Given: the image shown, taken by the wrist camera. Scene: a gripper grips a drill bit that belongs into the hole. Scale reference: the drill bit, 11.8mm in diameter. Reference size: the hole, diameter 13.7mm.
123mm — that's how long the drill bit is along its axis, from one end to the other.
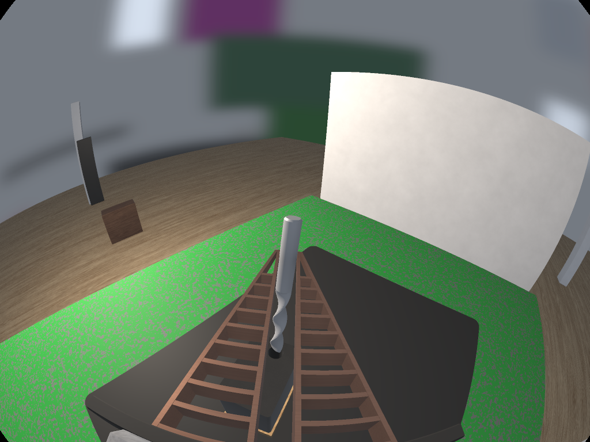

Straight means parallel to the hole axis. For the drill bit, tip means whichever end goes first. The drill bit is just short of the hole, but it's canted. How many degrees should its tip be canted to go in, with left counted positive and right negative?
-3°

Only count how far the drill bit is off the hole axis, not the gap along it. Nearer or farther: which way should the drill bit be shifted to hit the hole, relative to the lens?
Nearer

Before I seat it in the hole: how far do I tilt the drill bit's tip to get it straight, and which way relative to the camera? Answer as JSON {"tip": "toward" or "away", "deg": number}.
{"tip": "away", "deg": 5}

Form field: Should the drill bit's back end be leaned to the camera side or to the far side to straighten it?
The back end should be leaned 5° to the camera side.

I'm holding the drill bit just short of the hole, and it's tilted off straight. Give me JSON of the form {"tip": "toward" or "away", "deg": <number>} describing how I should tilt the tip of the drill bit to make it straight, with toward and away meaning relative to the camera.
{"tip": "away", "deg": 5}
